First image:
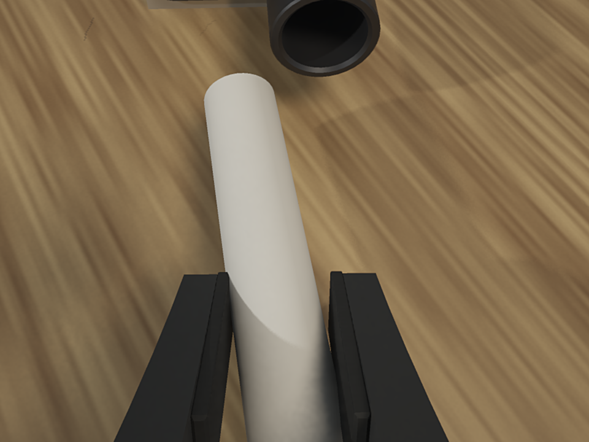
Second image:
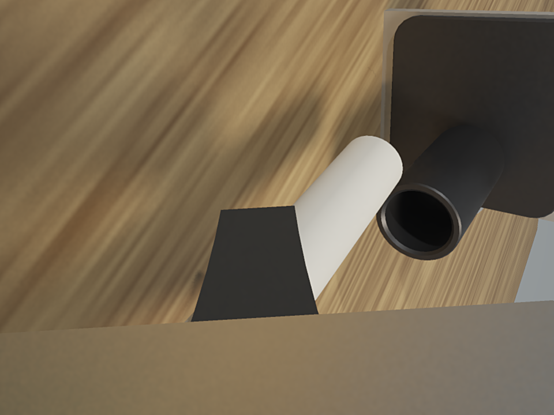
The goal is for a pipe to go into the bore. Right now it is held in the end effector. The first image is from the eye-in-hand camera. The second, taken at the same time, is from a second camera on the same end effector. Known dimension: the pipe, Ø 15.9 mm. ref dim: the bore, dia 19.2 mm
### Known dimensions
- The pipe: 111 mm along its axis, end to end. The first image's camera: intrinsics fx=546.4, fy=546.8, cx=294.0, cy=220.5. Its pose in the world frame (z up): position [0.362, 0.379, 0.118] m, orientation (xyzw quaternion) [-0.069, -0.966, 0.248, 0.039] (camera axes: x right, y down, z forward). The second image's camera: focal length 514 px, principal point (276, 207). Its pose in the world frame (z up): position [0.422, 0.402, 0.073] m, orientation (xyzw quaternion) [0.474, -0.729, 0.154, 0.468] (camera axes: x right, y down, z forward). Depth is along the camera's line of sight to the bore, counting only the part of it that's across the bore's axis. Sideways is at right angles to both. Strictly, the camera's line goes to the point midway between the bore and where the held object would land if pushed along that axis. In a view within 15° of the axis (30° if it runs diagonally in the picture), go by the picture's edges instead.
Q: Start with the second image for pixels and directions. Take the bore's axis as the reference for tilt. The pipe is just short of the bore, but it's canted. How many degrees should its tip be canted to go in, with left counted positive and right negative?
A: -5°

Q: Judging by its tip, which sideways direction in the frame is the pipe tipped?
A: Left

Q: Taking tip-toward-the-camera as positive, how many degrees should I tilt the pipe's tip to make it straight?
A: -3 degrees

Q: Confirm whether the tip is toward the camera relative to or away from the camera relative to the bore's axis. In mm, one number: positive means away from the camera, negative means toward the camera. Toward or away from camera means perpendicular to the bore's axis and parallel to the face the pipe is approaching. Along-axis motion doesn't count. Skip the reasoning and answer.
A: -10.6
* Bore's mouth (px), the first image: (325, 38)
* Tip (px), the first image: (239, 99)
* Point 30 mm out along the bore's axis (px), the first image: (341, 149)
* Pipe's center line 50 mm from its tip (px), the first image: (274, 303)
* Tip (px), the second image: (372, 163)
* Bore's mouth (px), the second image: (416, 223)
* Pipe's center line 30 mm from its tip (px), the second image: (319, 229)
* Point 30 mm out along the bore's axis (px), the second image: (369, 282)
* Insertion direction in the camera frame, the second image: [0.55, -0.44, 0.71]
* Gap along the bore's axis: 8.0 mm
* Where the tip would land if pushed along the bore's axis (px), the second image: (385, 152)
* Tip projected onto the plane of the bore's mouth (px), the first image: (238, 73)
